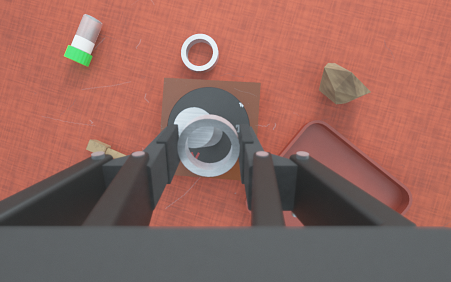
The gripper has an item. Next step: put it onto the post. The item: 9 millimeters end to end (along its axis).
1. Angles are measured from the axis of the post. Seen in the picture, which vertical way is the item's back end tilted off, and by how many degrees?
Down, 20°
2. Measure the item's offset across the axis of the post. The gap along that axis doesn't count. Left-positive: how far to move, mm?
10.8 mm
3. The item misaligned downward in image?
Yes
